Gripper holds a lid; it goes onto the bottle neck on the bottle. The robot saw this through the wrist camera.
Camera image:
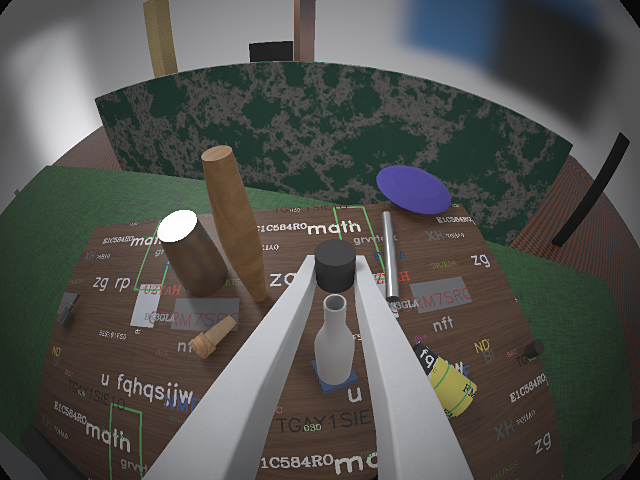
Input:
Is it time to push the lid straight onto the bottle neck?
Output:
Yes. It's lined up and straight, so slide it straight on.
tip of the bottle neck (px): [335, 302]
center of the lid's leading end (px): [335, 279]
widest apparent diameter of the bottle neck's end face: 23 px
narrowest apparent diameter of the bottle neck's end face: 18 px
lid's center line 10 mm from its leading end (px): [335, 262]
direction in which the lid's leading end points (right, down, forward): [0.05, 0.80, 0.60]
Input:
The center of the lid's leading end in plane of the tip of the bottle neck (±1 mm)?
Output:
no
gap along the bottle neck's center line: 16.8 mm
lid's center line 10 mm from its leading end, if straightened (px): [335, 262]
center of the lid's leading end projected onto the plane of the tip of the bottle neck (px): [335, 303]
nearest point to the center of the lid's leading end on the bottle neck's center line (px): [335, 278]
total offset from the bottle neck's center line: 0.4 mm
